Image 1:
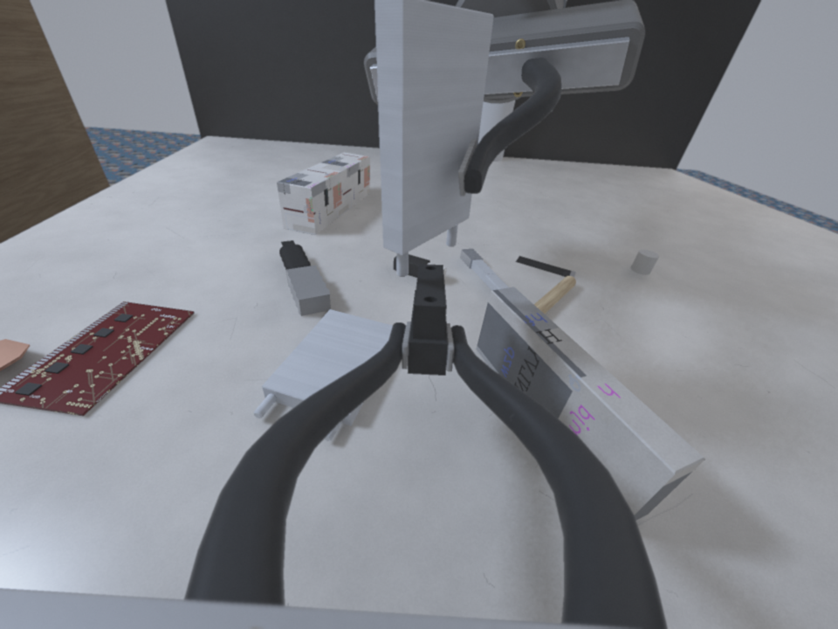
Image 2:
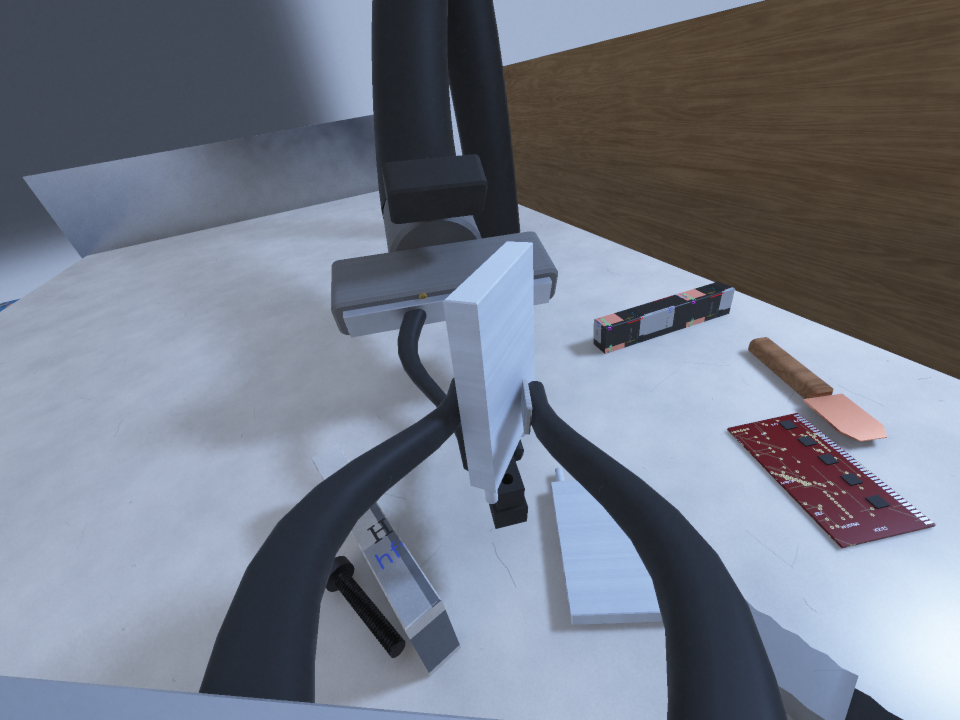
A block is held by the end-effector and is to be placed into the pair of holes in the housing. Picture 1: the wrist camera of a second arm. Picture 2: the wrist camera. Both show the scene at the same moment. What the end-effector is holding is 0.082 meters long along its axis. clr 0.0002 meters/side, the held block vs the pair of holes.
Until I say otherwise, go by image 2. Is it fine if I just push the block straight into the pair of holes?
No. Tilt the block's back end 3° right and 11° towards the camera, pivoting on its tip. Turn it 35° counterclockwise, as seen from its back end. Shift the block 4.9 mm left and 13.4 mm away from the camera. Then push it straight in.
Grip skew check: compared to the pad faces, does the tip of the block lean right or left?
right
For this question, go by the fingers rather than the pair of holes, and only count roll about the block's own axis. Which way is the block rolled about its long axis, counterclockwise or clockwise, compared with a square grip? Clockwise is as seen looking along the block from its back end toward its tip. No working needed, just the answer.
clockwise
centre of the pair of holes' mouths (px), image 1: [430, 281]
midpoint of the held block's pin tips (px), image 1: [428, 259]
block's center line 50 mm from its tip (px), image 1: [435, 129]
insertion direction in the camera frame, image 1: [-0.04, 0.90, 0.44]
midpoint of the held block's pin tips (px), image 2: [507, 464]
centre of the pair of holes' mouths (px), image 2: [495, 442]
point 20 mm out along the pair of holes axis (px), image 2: [495, 414]
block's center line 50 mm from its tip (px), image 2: [500, 359]
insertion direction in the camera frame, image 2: [0.04, 0.72, 0.70]
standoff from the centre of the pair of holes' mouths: 5.1 mm
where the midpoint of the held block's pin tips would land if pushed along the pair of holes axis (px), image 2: [507, 471]
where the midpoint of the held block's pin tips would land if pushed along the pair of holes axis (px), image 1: [428, 270]
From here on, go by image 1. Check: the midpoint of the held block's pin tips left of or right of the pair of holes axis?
left
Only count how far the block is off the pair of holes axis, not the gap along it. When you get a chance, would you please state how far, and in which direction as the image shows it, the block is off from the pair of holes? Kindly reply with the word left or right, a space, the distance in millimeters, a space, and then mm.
left 1.4 mm
